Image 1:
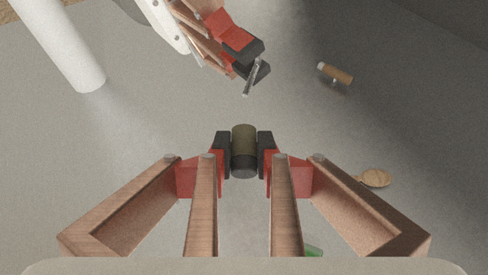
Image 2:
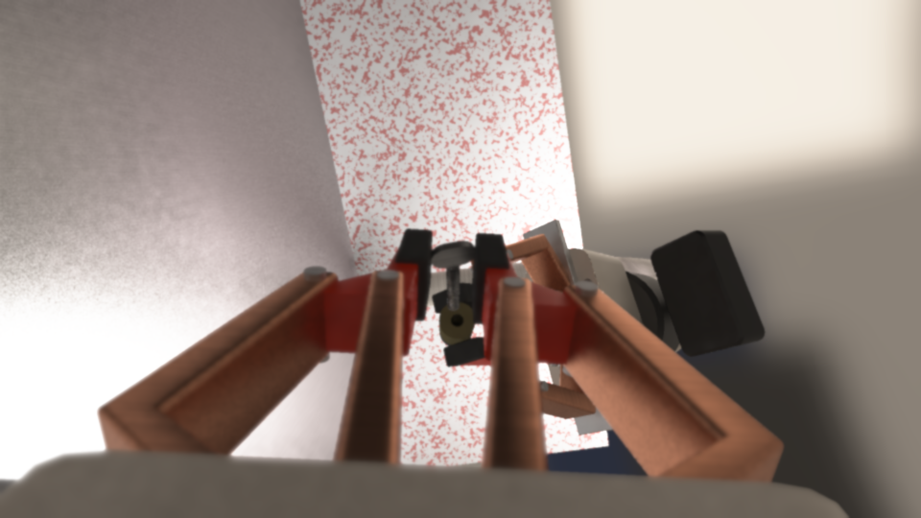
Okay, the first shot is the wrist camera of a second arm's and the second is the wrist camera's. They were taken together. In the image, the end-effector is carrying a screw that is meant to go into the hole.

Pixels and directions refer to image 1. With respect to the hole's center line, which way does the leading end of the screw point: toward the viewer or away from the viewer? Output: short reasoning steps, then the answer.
Leading end at [244, 95]
30 mm back along its center line: [259, 58]
If it were straight, that would be at [244, 58]
The difference has a component of 1.5 px toward the viewer
At about 1.15 px/mm, that's 1.5 / 1.15 = 1.3 mm
Its rear end leans asin(1.3 / 30) = 2° that way, so its leading end points away from the viewer
=> away
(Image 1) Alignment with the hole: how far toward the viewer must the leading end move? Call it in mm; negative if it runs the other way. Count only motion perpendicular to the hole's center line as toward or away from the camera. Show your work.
Leading end at [244, 95], hole at [244, 130]
Gap along the axis ≈ 24.7 mm
Pushed straight in, it lands at [244, 132]
Its miss has a component of 1.7 px away from the viewer
Scale that way ≈ 0.93 px/mm
Offset = 1.7 / 0.93 = 1.8 mm
=> 1.8
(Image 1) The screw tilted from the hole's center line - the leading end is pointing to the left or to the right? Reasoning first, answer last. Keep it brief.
Leading end at [244, 95]
30 mm back along its center line: [259, 58]
If it were straight, that would be at [244, 58]
The difference has a component of 14.4 px to the right
At about 1.56 px/mm, that's 14.4 / 1.56 = 9.2 mm
Its rear end leans asin(9.2 / 30) = 18° that way, so its leading end points to the left
=> left
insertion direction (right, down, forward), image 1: [0.00, 0.88, -0.48]
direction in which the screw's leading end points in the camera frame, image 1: [-0.31, 0.85, -0.42]
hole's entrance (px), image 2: [457, 320]
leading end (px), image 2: [453, 305]
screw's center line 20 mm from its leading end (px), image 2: [453, 270]
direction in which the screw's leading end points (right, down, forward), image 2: [-0.01, 0.58, 0.81]
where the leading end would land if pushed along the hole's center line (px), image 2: [452, 320]
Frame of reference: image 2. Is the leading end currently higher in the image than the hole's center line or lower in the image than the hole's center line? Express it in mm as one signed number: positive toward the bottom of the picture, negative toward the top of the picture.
0.0
